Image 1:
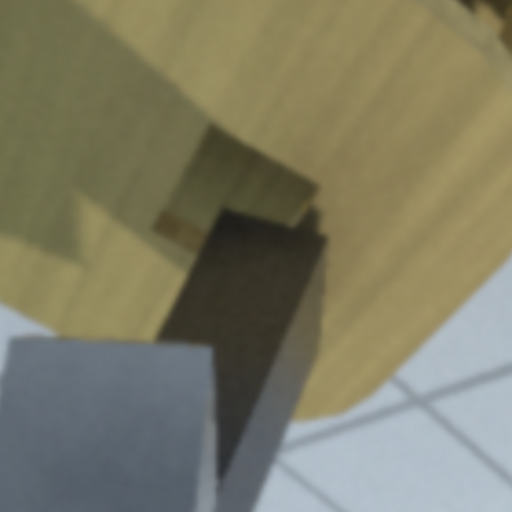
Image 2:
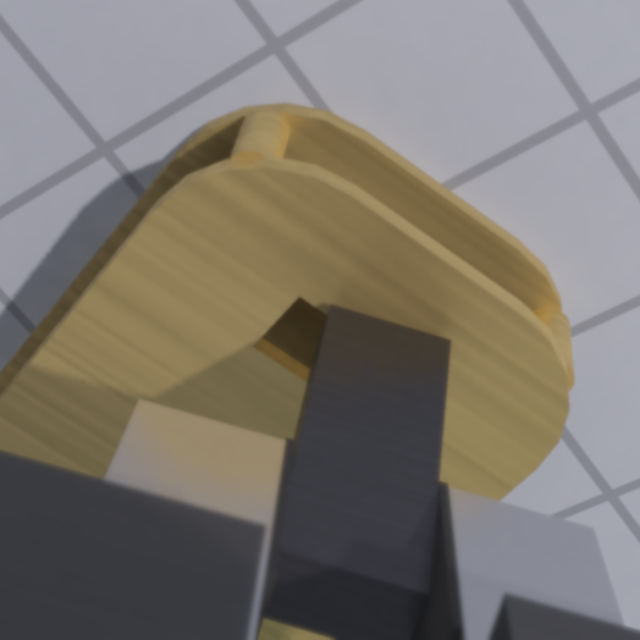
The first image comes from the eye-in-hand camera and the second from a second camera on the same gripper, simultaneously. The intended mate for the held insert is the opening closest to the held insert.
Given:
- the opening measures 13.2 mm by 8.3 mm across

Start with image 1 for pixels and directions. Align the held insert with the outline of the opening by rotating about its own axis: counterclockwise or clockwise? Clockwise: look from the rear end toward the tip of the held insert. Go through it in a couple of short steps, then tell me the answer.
Across its tip, its midline runs from (222, 268) to (324, 296)
Matched to the opening, that would run from (225, 256) to (319, 308)
So it's rolled about 22° counterclockwise
Final answer: clockwise
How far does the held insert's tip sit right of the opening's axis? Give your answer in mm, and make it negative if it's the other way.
4.7
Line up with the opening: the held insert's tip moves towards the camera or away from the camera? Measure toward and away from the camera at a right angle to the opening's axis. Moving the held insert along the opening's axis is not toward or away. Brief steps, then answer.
Image 1: tip at (273, 282), opening at (232, 209)
Image 2: tip at (380, 351), opening at (327, 356)
Let g be the gap along the axis, d the offset away from image 1's camera, and s the offset to the right in image 1
s ≈ 4.7 mm
In image 1 it looks 3.3 mm out along the axis: 0.78 g + 0.63 d - 0.02 s = 3.3
In image 2 it looks 5.2 mm across the axis (right is positive): 0.92 d + 0.39 s = 5.2
Solving: g = 1.4 mm, d = 3.7 mm
Final answer: towards
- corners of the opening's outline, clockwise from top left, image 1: (210, 122), (322, 186), (251, 285), (150, 229)
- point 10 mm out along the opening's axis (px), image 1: (178, 318)
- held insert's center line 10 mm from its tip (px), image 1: (223, 390)
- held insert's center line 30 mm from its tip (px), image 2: (344, 571)
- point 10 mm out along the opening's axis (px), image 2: (316, 419)
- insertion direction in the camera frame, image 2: [0.11, -0.48, 0.87]
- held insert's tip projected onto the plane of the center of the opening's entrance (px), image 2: (381, 342)
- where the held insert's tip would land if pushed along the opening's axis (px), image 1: (279, 267)
